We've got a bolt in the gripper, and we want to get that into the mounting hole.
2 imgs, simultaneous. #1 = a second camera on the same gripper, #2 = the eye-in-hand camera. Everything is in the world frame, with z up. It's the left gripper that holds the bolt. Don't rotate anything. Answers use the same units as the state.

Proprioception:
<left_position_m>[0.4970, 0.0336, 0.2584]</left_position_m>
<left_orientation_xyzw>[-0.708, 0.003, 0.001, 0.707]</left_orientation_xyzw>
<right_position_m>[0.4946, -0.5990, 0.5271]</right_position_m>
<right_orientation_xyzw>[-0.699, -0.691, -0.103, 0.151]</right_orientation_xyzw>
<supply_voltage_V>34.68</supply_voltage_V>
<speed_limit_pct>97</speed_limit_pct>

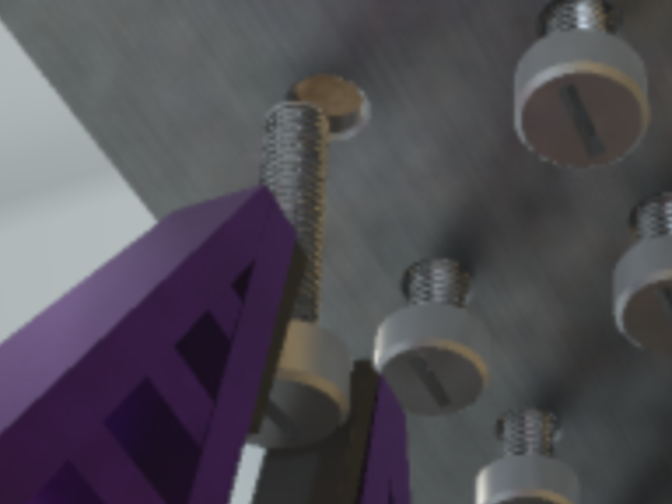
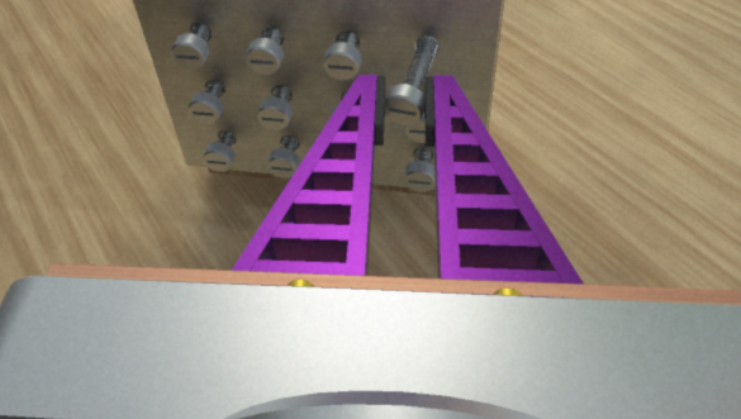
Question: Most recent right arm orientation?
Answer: [-0.699, -0.691, -0.103, 0.151]
